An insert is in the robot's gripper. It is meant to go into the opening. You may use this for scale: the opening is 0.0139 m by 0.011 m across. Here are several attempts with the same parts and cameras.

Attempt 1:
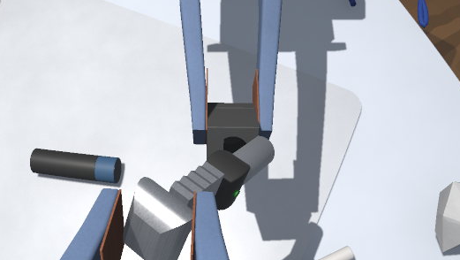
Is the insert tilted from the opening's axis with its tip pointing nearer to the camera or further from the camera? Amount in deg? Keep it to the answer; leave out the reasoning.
9 degrees further
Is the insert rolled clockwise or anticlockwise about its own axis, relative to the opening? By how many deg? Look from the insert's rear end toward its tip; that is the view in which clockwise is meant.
20 degrees clockwise
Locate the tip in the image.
(261, 150)
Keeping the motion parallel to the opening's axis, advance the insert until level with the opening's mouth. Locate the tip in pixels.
(260, 147)
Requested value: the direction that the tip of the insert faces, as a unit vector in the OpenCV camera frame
[0.55, -0.22, 0.81]

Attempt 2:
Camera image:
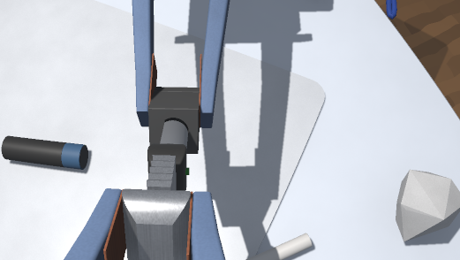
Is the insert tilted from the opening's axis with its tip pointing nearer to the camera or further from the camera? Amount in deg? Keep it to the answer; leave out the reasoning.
0 degrees
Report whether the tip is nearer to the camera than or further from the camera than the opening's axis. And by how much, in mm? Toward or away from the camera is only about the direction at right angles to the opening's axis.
0.0 mm
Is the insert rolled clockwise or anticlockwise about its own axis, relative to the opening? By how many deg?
0 degrees
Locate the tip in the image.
(173, 133)
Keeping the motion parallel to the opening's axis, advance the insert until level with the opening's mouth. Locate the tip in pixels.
(173, 131)
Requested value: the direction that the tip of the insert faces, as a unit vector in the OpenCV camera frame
[0.01, -0.31, 0.95]

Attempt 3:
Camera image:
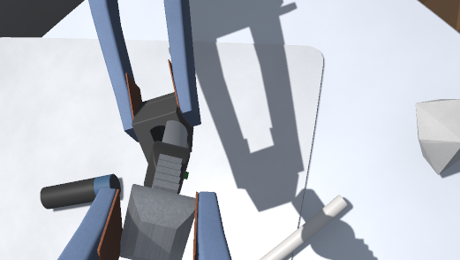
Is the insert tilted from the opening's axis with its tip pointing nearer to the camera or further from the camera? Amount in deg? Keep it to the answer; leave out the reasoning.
0 degrees
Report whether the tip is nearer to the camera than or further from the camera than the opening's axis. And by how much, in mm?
8.6 mm nearer
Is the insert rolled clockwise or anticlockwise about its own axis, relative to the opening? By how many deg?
32 degrees clockwise
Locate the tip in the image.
(172, 133)
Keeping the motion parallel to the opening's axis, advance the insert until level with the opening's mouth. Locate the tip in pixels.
(174, 124)
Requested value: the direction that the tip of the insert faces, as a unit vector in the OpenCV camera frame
[0.01, -0.31, 0.95]

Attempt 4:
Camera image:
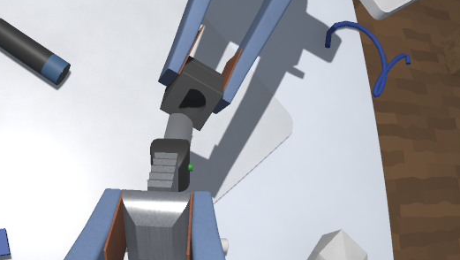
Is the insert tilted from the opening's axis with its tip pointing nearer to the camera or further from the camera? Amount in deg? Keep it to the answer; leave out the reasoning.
2 degrees nearer
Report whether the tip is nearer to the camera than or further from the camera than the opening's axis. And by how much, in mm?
4.8 mm further
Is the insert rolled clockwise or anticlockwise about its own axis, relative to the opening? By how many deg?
30 degrees anticlockwise
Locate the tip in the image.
(178, 125)
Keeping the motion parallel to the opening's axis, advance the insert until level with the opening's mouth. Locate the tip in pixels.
(181, 110)
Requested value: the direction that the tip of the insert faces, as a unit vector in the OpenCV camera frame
[0.04, -0.36, 0.93]

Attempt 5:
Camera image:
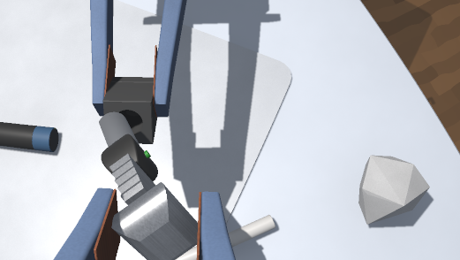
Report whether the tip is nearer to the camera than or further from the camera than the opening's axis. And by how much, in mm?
3.0 mm nearer
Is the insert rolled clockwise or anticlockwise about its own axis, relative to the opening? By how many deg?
31 degrees anticlockwise
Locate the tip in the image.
(112, 125)
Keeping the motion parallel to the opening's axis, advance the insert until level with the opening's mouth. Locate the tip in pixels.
(116, 113)
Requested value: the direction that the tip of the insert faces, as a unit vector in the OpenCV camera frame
[-0.36, -0.37, 0.86]

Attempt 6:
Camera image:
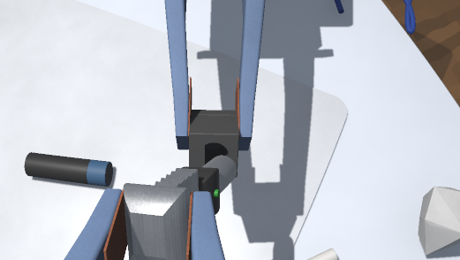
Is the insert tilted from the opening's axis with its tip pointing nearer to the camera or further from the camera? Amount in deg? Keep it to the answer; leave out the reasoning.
14 degrees further
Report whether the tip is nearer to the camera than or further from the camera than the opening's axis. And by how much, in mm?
4.3 mm further
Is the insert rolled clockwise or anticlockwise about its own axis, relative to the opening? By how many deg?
5 degrees anticlockwise
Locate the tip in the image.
(223, 169)
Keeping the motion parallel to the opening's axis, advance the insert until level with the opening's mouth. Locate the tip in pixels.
(222, 164)
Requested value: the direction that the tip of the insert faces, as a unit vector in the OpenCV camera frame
[0.32, -0.07, 0.94]

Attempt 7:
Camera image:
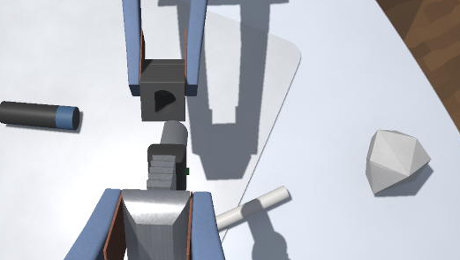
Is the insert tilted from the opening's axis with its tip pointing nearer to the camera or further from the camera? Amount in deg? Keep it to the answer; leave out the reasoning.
7 degrees further
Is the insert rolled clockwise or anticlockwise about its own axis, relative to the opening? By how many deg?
0 degrees
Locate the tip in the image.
(173, 133)
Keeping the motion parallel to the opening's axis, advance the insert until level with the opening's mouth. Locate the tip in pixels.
(174, 102)
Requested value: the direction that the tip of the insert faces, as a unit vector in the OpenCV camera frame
[0.01, -0.31, 0.95]

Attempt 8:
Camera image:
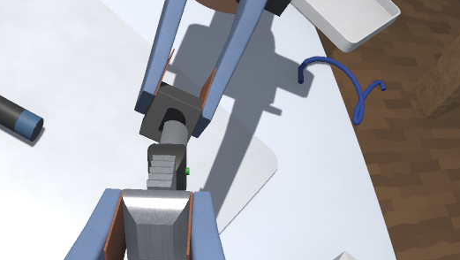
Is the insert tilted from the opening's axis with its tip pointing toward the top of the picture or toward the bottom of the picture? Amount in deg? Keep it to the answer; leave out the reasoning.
9 degrees up
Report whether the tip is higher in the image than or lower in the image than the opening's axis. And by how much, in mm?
3.5 mm lower
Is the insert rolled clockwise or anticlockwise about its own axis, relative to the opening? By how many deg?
25 degrees anticlockwise
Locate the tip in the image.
(173, 133)
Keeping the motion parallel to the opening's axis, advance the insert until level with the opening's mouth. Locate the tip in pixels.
(173, 129)
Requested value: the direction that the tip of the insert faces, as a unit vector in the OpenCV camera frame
[0.01, -0.31, 0.95]
